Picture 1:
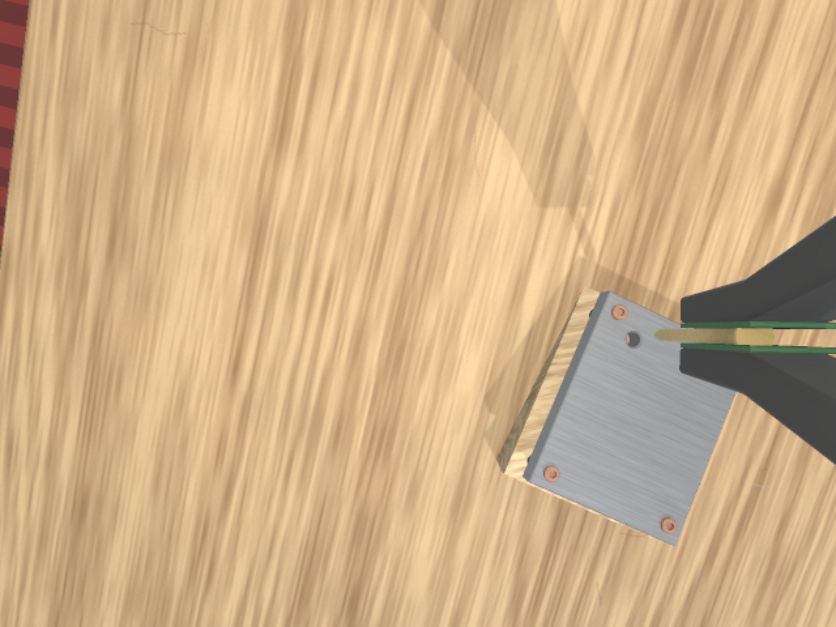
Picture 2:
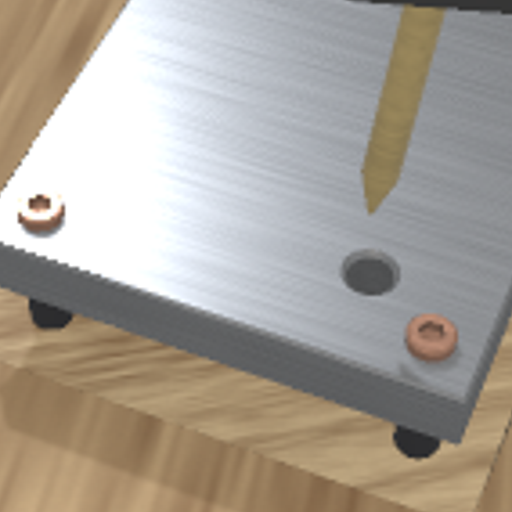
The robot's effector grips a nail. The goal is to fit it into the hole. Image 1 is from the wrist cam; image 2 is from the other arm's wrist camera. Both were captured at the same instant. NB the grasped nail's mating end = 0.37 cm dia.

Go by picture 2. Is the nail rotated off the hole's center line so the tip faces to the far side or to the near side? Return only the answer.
near side
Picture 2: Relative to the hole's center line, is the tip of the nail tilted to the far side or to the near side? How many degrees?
near side, 3°
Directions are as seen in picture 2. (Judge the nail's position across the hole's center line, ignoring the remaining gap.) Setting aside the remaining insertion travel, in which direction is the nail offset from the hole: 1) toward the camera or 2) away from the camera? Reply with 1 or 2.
1
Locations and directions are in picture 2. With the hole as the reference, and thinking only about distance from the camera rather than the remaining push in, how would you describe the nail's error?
Closer to the camera than the target
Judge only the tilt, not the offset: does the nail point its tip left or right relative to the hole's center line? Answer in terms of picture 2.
left
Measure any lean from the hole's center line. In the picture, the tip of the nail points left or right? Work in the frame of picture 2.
left
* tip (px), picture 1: [654, 334]
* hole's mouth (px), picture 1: [634, 339]
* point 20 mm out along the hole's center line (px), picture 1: [668, 338]
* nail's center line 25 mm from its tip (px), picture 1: [695, 335]
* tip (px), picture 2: [370, 212]
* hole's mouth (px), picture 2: [370, 272]
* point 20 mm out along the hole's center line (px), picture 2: [382, 139]
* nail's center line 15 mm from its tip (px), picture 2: [399, 102]
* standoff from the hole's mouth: 1.10 cm
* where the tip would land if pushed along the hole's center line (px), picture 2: [363, 283]
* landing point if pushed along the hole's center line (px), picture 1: [636, 335]
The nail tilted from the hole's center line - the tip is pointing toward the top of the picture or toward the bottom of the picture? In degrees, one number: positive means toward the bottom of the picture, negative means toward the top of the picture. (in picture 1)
-1
